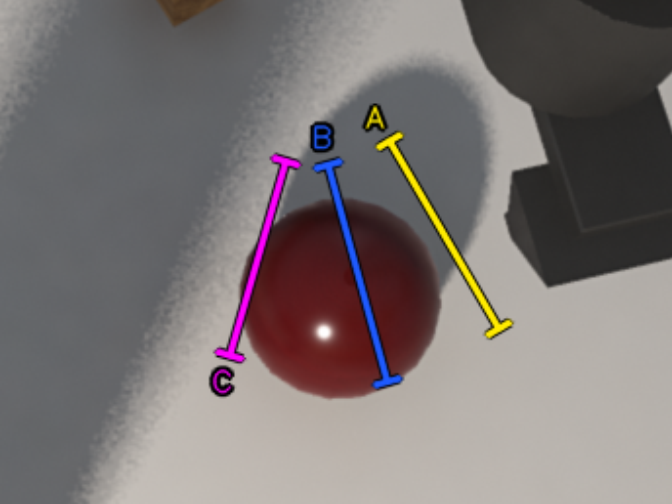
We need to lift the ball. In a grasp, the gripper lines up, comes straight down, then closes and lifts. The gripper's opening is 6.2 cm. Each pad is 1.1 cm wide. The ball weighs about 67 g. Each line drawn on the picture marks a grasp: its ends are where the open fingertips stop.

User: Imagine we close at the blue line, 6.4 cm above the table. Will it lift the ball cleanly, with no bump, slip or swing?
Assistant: No.
